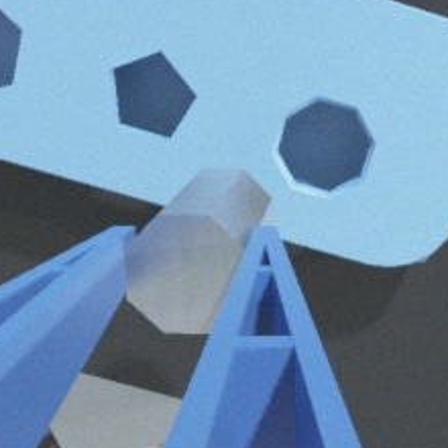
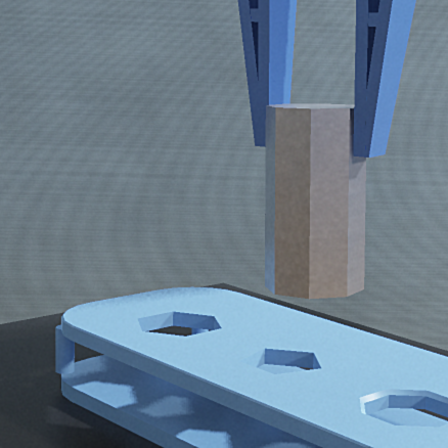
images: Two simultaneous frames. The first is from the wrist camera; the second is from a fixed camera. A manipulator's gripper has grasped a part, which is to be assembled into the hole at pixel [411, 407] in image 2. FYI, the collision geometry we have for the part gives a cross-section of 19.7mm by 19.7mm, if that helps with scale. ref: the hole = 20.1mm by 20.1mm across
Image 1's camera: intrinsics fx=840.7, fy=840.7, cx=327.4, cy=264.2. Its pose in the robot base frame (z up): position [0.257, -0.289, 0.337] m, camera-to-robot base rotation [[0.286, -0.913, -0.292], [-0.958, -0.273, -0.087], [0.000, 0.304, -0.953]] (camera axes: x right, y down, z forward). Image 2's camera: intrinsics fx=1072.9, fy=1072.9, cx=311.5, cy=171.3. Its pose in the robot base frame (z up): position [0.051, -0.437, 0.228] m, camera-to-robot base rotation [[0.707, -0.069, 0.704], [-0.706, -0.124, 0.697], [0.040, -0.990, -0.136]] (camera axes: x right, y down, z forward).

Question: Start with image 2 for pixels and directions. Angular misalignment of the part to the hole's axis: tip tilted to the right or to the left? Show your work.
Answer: Tip at x=314, y=287
30 mm back along its center line: x=315, y=147
If it were straight, that would be at x=319, y=147
The difference has a component of 4.4 px to the left
At about 4.77 px/mm, that's 4.4 / 4.77 = 0.9 mm
Its back end leans asin(0.9 / 30) = 2° that way, so its tip points to the right
Answer: Right

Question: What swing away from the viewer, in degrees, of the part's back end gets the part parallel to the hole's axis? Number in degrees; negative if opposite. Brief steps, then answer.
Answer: If it were straight, the part would be seen about 76° from end-on
It's seen about 77° from end-on
Its back end leans 77 - 76 = 1° away from the viewer, so its tip points toward the viewer
Answer: -1
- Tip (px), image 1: x=224, y=216
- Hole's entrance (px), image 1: x=323, y=148
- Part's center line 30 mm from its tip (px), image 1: x=196, y=259
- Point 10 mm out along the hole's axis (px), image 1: x=323, y=156
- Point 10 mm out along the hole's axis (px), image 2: x=414, y=362
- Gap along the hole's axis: 25.2 mm
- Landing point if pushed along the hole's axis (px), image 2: x=309, y=401
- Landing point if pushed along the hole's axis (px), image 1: x=237, y=189
